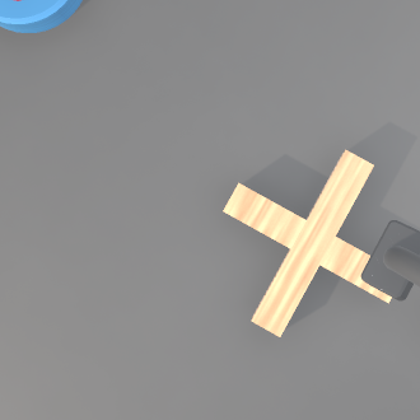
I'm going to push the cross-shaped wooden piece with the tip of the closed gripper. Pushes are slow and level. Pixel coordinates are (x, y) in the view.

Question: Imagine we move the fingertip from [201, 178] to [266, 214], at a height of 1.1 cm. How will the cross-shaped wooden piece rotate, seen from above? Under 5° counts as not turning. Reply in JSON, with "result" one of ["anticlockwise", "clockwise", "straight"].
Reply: {"result": "straight"}
